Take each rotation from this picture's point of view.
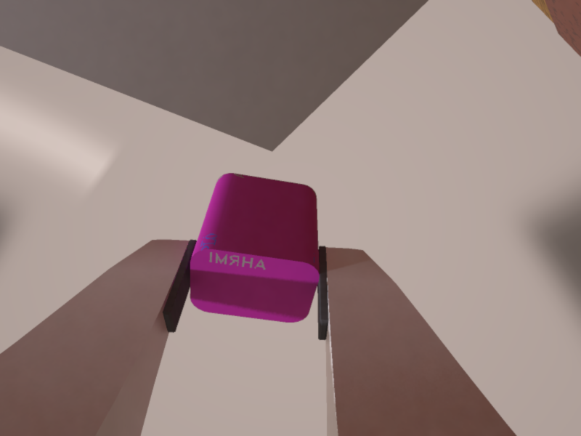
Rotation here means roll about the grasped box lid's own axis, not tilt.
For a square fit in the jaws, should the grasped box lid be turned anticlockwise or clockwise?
anticlockwise
